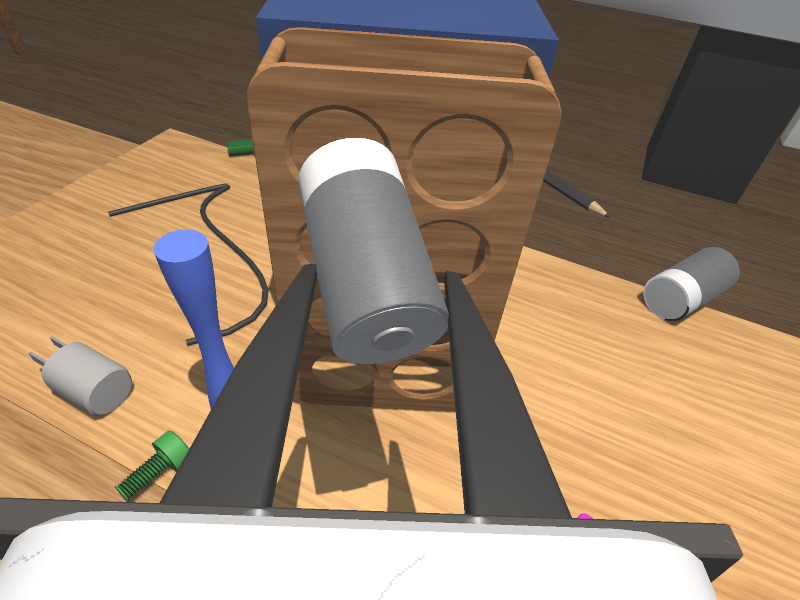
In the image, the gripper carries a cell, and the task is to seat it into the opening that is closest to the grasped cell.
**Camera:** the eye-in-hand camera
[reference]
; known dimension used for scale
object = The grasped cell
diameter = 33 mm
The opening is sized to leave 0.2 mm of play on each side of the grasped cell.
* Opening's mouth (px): [338, 157]
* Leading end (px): [348, 176]
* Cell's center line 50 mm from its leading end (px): [383, 303]
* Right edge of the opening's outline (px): [385, 167]
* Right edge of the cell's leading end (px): [395, 176]
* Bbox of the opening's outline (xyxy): [290, 111, 386, 197]
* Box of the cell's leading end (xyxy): [298, 136, 396, 211]
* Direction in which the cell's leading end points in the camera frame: [-0.25, -0.83, 0.50]
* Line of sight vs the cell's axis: 46 deg
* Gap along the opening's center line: 12.1 mm
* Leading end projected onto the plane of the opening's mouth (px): [351, 158]
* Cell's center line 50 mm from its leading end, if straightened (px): [332, 280]
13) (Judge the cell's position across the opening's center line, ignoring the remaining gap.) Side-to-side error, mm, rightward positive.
4.3 mm
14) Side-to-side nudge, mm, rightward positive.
-4.3 mm
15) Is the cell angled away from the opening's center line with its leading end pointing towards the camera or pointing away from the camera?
Towards
